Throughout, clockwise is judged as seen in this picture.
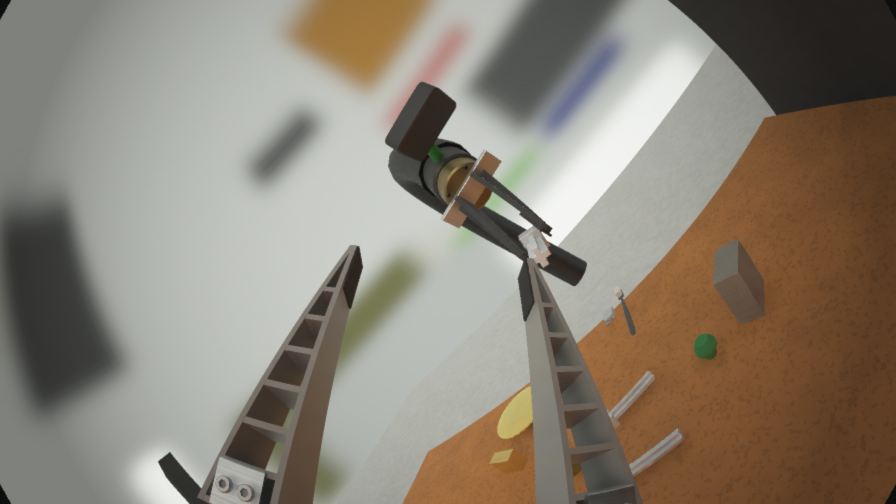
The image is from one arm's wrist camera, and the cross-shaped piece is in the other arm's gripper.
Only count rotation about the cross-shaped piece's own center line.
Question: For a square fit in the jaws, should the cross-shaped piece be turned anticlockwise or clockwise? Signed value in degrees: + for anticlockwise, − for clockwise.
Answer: +21.3
